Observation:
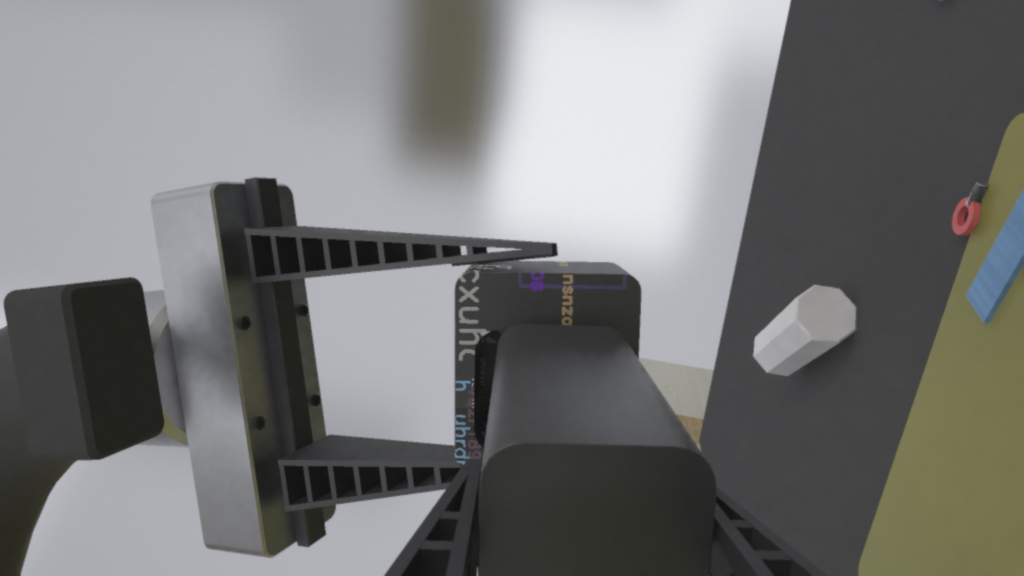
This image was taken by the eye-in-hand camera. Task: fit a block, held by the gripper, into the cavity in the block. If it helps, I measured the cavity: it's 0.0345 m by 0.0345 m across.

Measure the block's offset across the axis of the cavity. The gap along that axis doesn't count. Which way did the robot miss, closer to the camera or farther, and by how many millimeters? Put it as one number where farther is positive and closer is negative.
-2.2 mm

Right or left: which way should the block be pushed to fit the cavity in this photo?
It should be pushed to the left.

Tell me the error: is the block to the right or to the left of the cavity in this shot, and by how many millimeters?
To the right, 6.0 millimeters

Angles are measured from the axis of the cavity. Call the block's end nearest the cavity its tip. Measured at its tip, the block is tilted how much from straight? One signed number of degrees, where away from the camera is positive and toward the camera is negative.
-2°
